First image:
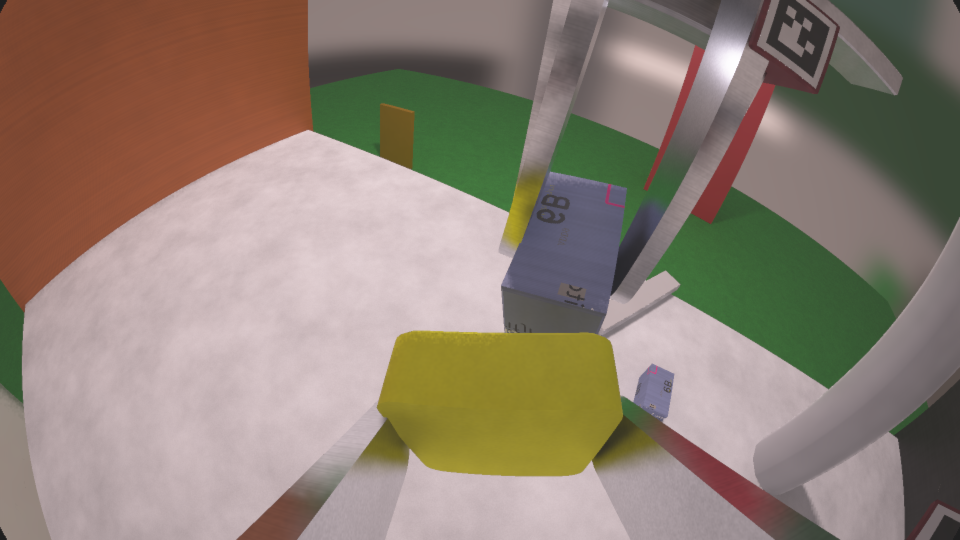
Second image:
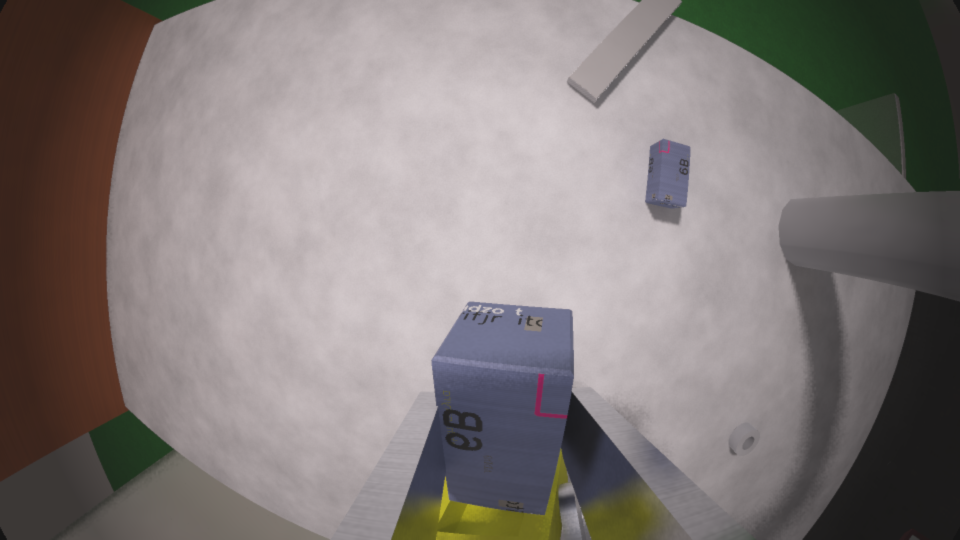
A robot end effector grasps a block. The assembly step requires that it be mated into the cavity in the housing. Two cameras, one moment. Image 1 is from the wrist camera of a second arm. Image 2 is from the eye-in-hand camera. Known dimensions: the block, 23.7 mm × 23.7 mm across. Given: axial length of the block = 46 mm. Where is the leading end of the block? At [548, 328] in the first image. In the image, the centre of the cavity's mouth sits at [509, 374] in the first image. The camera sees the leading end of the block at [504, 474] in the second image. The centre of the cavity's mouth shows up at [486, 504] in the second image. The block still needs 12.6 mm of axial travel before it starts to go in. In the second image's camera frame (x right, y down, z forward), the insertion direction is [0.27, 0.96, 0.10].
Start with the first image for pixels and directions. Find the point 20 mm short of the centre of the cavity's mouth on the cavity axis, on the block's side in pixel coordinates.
[512, 305]
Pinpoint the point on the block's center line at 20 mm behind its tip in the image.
[567, 266]
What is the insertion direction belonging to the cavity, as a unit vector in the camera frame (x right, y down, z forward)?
[-0.09, 0.68, -0.73]
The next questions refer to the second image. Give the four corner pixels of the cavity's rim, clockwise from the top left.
[461, 477], [533, 475], [518, 536], [434, 531]
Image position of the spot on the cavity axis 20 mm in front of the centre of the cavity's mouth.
[466, 455]
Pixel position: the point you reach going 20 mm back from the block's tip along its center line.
[507, 425]
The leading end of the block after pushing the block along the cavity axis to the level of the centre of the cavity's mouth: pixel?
[515, 504]
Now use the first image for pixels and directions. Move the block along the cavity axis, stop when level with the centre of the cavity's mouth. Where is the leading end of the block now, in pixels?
[549, 374]
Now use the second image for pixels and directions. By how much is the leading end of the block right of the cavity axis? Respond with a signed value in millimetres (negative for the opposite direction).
7.9
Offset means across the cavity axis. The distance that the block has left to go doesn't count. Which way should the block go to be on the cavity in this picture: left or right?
left
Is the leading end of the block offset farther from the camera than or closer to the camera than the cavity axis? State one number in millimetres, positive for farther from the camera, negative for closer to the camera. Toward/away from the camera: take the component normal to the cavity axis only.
-4.2
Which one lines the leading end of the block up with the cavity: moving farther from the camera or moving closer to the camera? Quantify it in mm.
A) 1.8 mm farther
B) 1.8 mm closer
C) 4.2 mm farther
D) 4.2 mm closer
C
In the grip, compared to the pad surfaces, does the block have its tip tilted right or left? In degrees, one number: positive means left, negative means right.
0.0
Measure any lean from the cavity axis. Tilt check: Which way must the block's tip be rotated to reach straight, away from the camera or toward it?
The tip must be rotated 16.4° toward the camera.
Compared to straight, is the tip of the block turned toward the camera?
No
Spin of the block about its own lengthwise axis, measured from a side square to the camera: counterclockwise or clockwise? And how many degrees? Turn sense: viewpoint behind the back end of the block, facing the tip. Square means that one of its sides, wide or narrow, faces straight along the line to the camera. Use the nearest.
7.5° clockwise
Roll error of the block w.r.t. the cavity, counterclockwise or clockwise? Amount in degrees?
1.6° counterclockwise
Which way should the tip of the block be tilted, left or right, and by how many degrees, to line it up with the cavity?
Right, 11.5 degrees
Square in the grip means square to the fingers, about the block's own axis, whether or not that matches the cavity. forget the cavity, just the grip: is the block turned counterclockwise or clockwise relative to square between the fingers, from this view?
clockwise
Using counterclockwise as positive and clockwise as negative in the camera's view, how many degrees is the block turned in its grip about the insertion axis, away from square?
-13.1°
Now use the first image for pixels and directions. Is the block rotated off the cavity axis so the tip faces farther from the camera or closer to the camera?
Farther
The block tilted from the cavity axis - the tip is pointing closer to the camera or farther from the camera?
Farther
